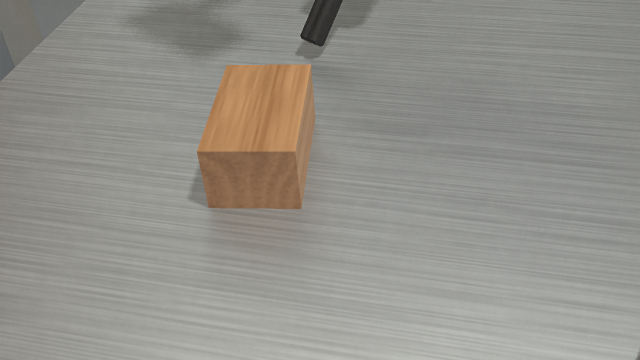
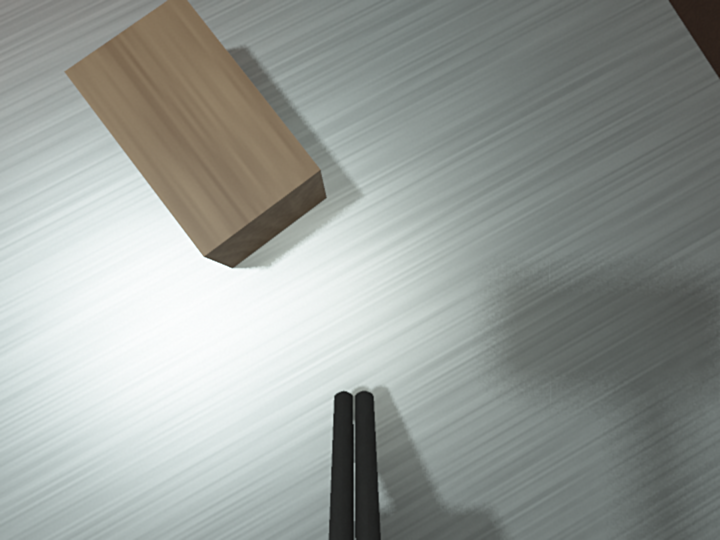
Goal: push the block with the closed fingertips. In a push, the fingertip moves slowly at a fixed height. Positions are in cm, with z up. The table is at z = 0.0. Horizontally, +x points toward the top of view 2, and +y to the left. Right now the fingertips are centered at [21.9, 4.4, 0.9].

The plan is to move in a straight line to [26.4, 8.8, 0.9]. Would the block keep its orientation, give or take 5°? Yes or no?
No

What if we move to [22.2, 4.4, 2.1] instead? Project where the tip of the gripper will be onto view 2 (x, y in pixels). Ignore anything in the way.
[354, 394]

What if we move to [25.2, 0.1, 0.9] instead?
[505, 282]

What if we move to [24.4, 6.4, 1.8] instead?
[280, 309]
